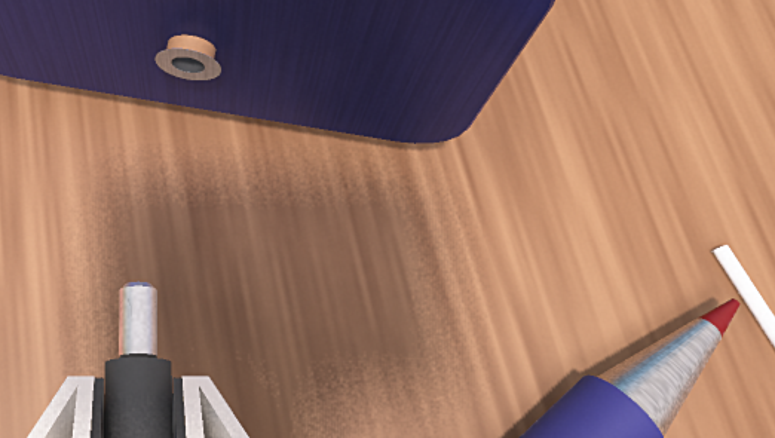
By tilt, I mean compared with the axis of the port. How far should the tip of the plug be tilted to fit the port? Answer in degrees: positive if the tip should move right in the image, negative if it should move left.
+12.0°

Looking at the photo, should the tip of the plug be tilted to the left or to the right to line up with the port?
To the right.

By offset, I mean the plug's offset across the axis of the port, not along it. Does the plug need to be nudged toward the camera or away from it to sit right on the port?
Away from it

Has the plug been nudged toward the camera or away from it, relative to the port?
Toward it
